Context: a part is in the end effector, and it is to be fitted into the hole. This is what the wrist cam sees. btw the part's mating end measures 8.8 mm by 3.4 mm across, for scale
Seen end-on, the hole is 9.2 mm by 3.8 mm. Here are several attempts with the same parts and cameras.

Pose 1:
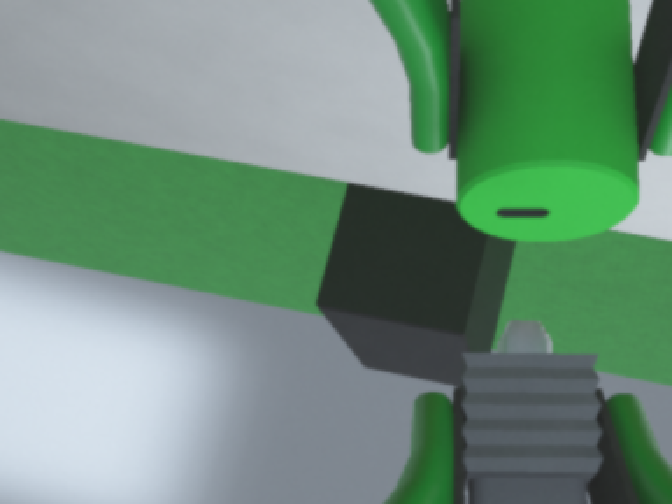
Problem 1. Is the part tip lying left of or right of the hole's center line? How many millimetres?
0 mm
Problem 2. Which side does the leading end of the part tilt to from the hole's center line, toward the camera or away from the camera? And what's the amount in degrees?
0°
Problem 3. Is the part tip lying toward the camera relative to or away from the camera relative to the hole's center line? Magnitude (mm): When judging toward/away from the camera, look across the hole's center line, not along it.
0 mm
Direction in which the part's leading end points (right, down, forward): [0.00, -0.96, 0.27]

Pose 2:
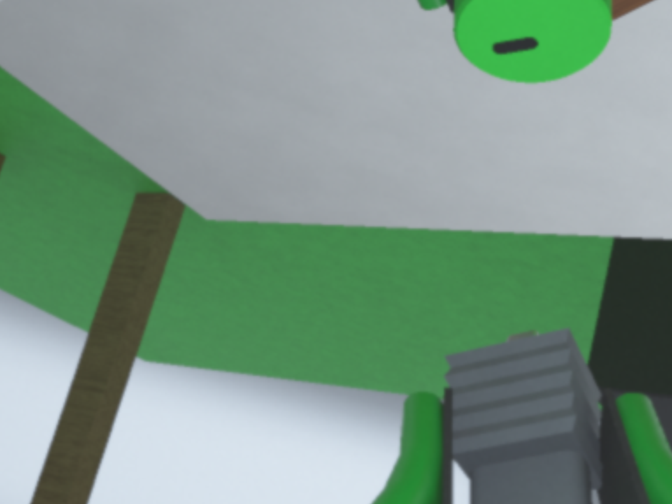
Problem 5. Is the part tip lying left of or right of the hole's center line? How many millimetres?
Right, 2 mm
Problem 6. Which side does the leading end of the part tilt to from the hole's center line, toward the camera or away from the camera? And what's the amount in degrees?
Away, 13°
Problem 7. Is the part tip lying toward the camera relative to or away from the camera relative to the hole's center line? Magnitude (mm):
Toward, 2 mm
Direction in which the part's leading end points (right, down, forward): [0.00, -0.82, 0.58]

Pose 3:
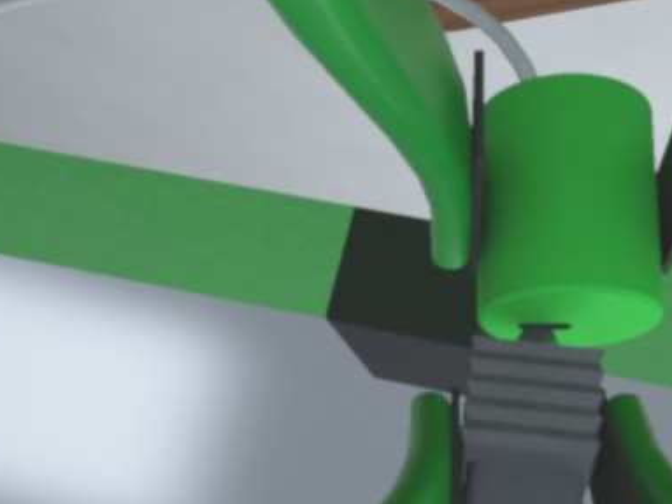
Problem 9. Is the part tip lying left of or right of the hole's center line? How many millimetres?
Left, 1 mm
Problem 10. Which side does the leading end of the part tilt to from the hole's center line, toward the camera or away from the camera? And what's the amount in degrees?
Away, 15°
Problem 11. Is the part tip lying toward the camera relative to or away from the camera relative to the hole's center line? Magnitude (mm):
Away, 1 mm
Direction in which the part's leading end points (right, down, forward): [0.12, -0.86, 0.49]

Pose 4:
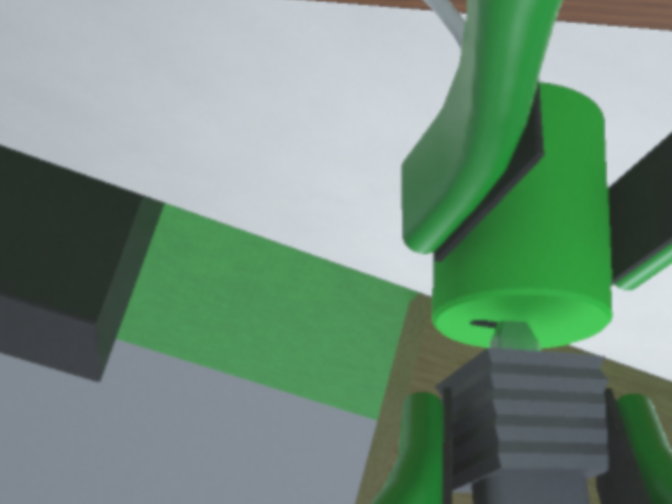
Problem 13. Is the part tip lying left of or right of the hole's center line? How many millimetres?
Right, 3 mm
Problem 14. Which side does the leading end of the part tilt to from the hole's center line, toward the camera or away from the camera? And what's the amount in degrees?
Away, 1°
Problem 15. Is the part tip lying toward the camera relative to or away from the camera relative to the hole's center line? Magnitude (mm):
Toward, 5 mm
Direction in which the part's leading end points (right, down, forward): [-0.08, -0.95, 0.29]

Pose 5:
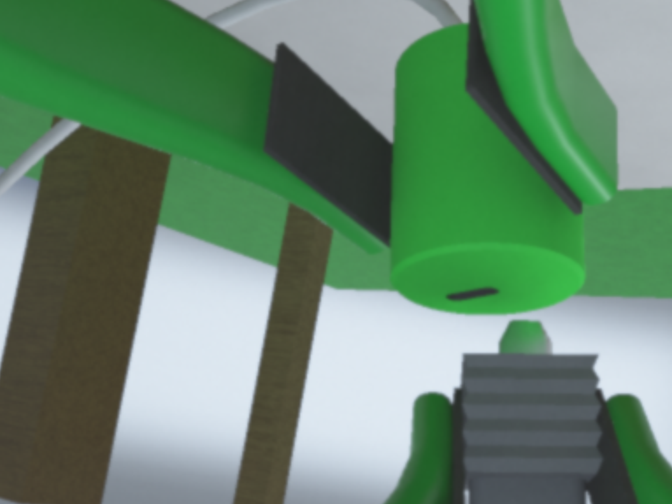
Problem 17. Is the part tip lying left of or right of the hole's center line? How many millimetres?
Right, 8 mm
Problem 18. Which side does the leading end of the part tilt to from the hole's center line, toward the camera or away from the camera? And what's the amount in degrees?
0°
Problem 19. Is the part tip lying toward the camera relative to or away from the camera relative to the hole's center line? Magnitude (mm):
Away, 5 mm
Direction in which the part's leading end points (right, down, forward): [0.01, -0.96, 0.26]

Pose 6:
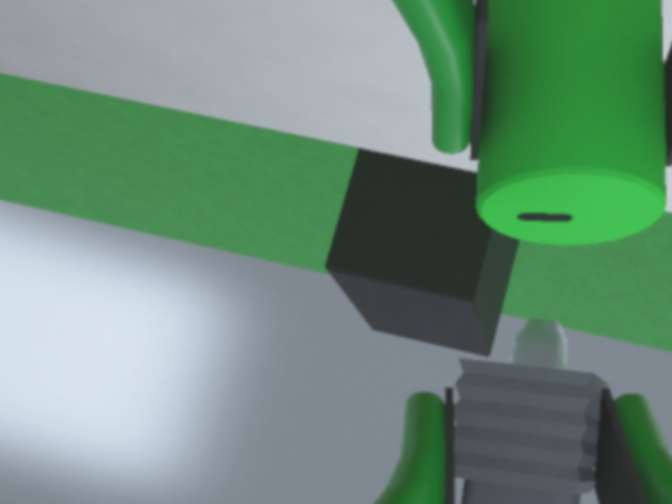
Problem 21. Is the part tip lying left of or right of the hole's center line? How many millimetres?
0 mm
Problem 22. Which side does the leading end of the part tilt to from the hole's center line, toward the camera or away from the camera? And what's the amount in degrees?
Toward, 9°
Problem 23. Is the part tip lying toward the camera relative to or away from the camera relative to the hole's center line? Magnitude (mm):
0 mm
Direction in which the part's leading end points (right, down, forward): [0.13, -0.99, 0.07]

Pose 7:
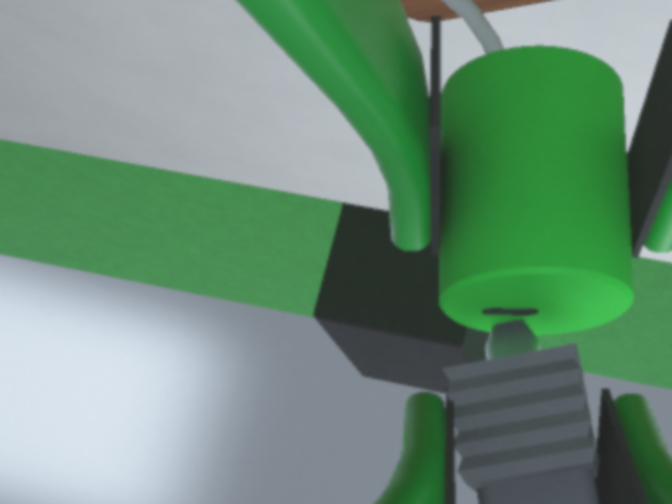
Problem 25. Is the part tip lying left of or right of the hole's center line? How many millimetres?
0 mm
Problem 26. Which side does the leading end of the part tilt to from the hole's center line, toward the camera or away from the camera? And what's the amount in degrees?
Toward, 1°
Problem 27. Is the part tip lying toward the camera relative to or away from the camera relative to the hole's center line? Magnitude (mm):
Away, 4 mm
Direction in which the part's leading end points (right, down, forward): [-0.15, -0.95, 0.26]

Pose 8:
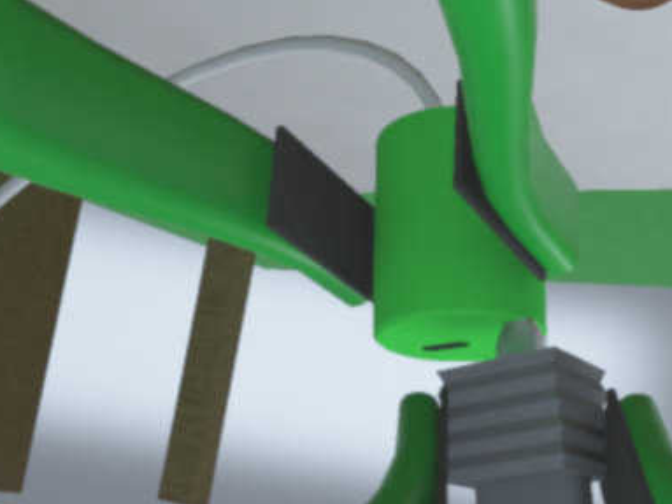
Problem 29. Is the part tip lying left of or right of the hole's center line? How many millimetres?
Right, 13 mm
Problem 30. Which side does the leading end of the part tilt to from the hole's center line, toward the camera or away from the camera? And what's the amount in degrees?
0°
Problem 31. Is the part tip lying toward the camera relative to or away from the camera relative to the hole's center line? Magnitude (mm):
Toward, 15 mm
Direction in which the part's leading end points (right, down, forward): [-0.06, -0.97, 0.25]
